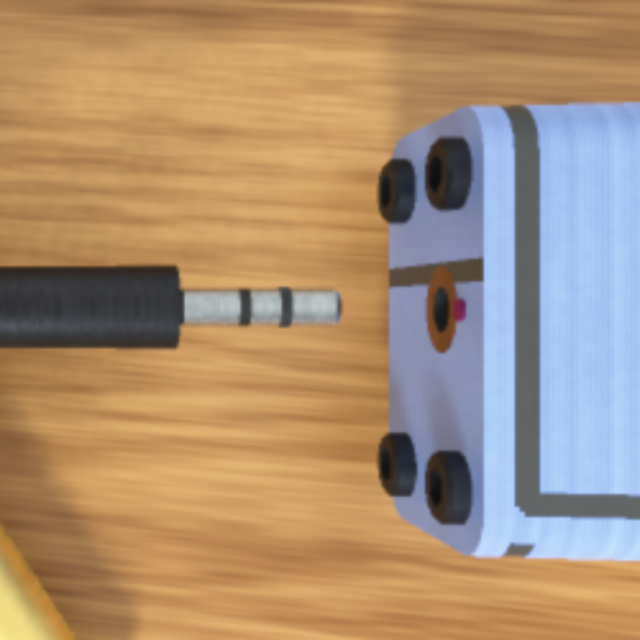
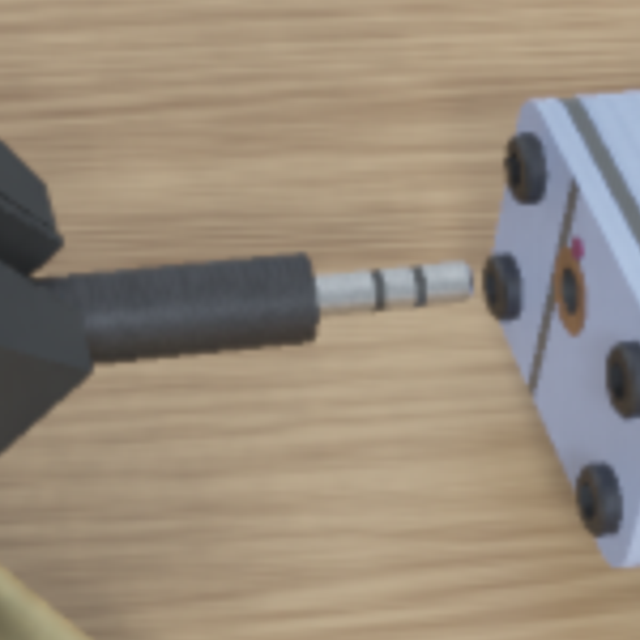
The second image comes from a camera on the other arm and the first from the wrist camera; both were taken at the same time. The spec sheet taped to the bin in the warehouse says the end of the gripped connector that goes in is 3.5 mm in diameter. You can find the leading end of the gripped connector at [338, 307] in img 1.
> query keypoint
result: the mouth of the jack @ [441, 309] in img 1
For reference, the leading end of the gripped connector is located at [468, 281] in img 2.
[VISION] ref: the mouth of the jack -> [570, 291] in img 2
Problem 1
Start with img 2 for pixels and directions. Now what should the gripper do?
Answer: Move the gripped connector 1.7 mm toward the bottom of the picture and 1.3 mm to the far side. Then guide it straight in.
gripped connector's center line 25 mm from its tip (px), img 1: [53, 307]
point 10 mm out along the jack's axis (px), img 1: [325, 309]
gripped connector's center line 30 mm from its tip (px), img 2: [115, 316]
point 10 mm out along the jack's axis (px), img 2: [459, 303]
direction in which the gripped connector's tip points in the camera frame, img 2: [0.97, -0.08, 0.23]
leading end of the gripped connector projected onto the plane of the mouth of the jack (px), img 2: [573, 270]
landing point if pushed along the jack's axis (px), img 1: [450, 307]
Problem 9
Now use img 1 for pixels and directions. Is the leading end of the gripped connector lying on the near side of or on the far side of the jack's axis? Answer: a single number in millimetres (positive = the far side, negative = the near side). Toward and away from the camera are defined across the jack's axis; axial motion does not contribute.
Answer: -2.2
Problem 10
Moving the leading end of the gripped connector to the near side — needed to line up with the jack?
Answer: no
